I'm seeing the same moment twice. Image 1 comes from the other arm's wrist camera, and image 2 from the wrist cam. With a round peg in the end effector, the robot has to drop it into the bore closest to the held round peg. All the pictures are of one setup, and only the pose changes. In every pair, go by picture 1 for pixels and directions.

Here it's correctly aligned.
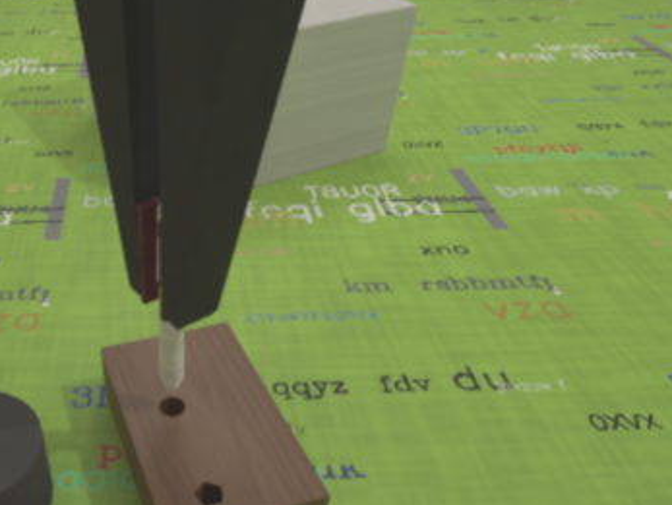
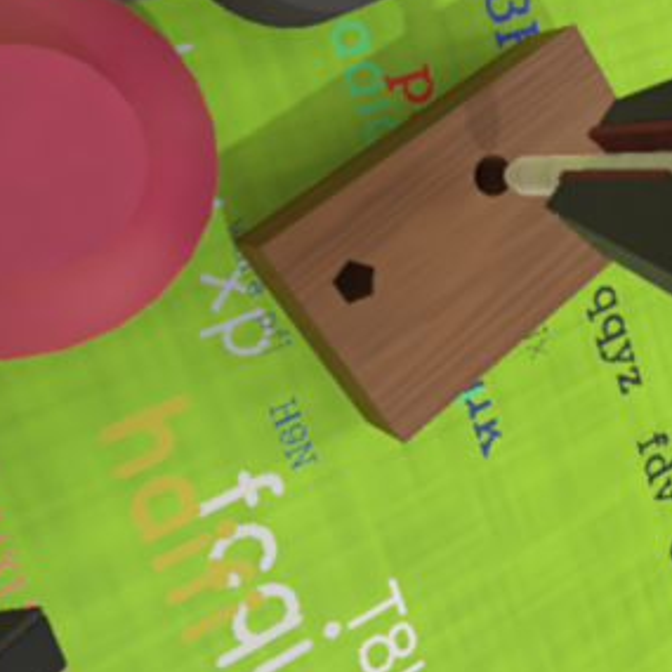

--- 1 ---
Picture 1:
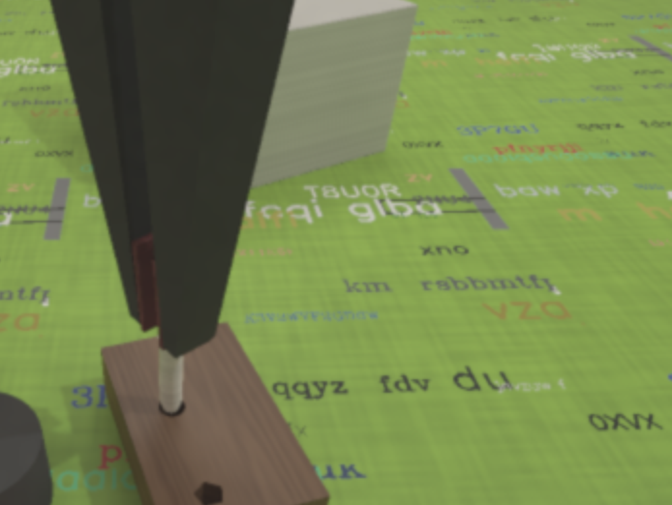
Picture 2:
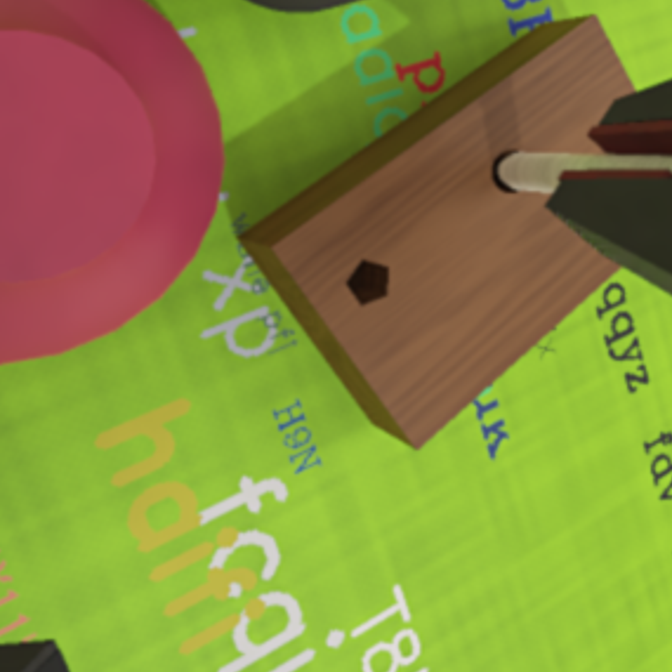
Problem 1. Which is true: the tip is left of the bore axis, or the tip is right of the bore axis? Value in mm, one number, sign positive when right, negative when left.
-0.3
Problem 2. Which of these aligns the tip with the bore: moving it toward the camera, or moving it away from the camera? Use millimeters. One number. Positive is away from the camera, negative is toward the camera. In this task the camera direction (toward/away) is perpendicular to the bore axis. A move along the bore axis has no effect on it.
0.3

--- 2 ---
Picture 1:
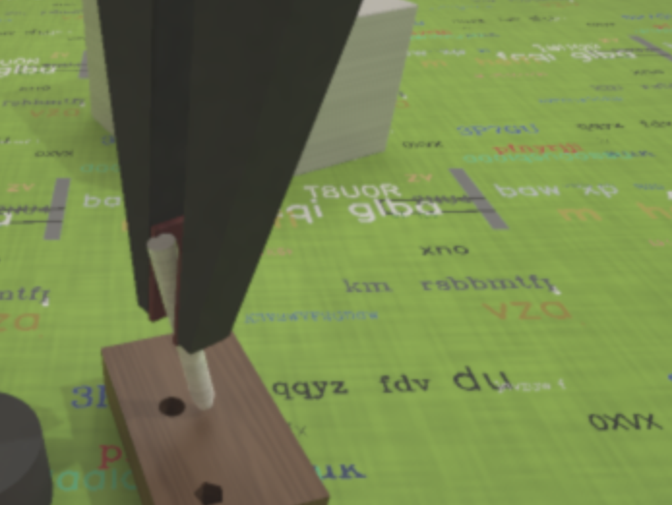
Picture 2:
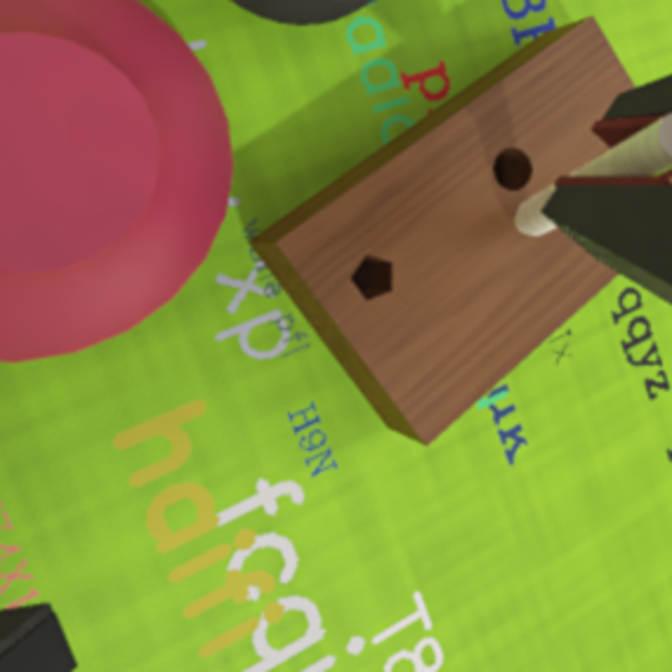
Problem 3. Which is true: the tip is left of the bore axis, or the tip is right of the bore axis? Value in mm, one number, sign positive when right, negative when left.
9.1
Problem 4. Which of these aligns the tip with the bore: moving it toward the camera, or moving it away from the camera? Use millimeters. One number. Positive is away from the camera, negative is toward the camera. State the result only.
1.7

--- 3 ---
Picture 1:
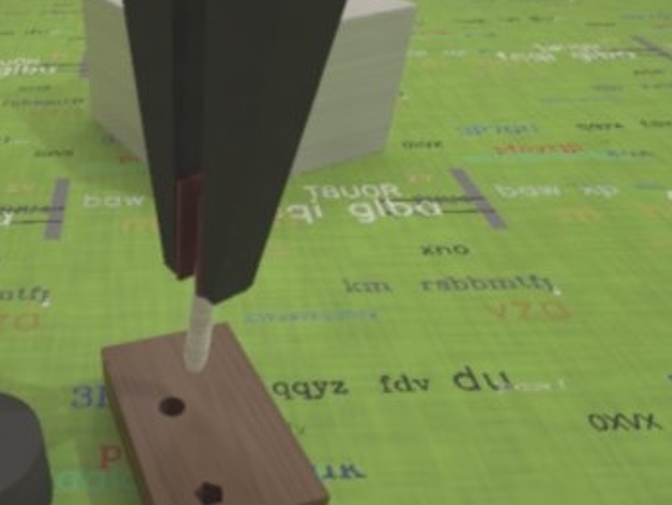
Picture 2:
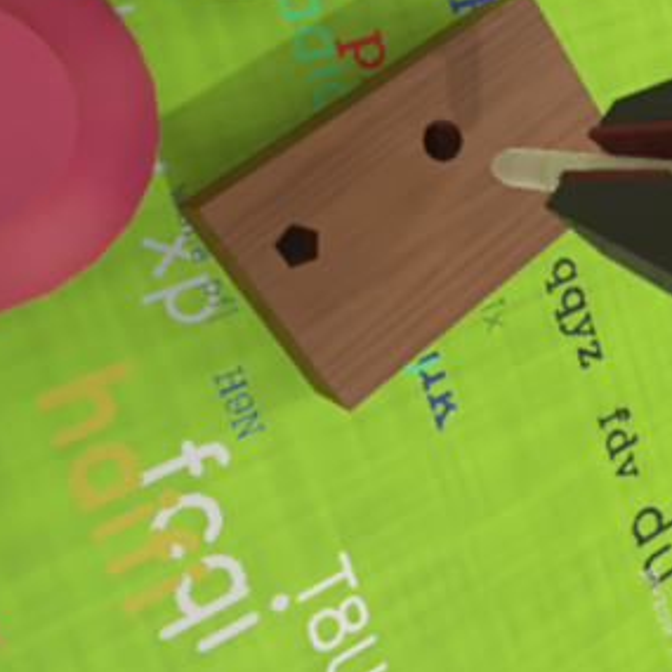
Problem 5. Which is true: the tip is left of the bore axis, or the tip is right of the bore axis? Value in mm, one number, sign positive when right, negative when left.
5.9
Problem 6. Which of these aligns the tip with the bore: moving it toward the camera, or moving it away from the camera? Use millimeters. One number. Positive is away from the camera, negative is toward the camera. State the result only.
-4.5

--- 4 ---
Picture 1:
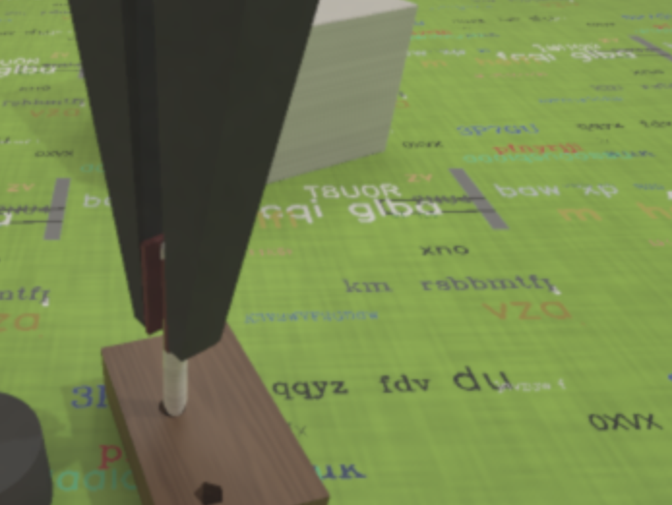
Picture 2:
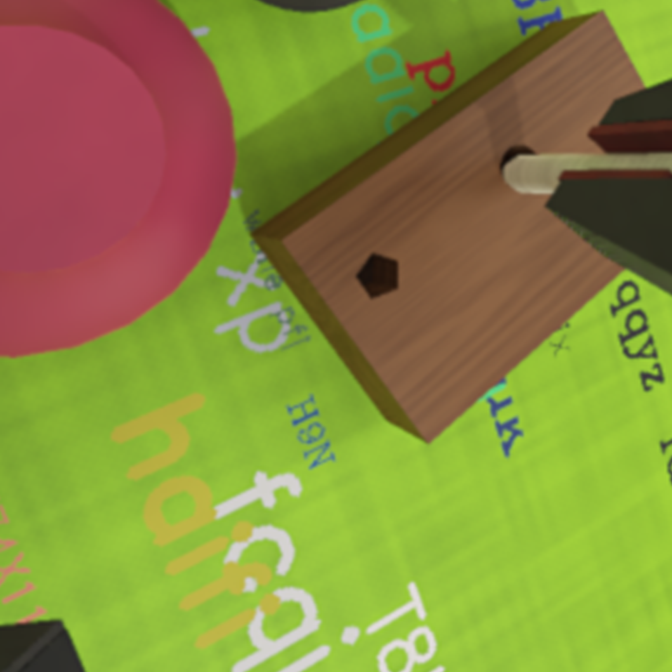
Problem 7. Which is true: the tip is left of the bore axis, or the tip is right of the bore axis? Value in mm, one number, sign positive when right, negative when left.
0.8
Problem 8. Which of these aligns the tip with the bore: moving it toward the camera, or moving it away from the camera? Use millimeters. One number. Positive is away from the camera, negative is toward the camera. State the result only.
1.6
